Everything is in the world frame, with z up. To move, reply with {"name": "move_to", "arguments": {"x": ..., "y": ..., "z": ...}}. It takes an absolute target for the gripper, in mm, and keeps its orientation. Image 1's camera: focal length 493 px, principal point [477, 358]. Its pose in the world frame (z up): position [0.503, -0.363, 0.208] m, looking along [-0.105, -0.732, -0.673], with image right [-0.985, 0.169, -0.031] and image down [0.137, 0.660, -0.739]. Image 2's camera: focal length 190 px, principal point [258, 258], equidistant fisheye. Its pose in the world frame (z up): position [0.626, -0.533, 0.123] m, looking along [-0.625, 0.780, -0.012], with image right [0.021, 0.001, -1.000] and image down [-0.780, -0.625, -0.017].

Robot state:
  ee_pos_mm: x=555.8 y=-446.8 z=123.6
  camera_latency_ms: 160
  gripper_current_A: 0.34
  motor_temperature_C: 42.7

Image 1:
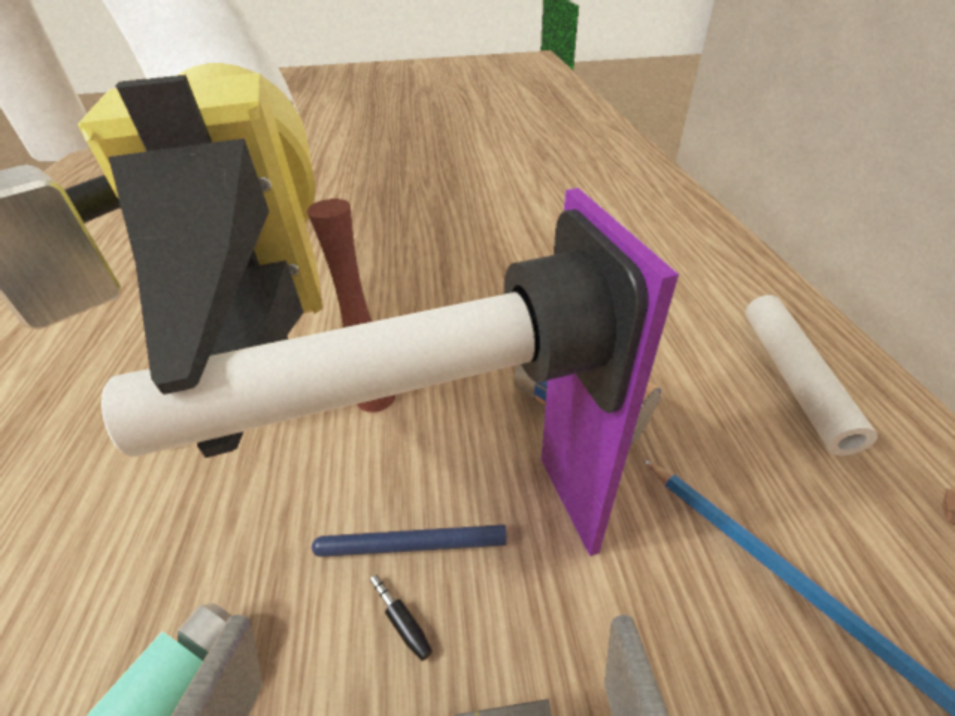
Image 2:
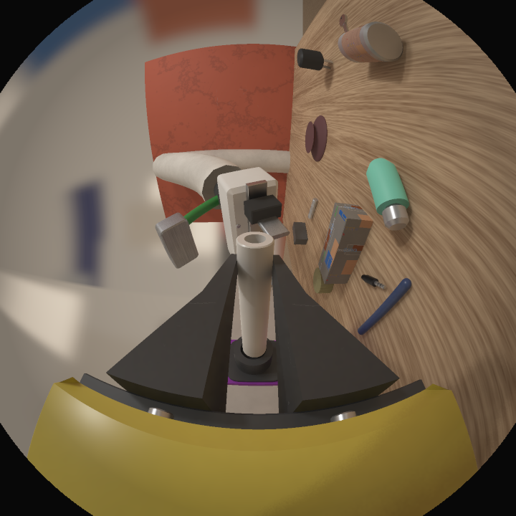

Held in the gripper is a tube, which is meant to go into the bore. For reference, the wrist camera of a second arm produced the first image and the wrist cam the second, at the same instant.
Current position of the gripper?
x=555.8 y=-446.8 z=123.6
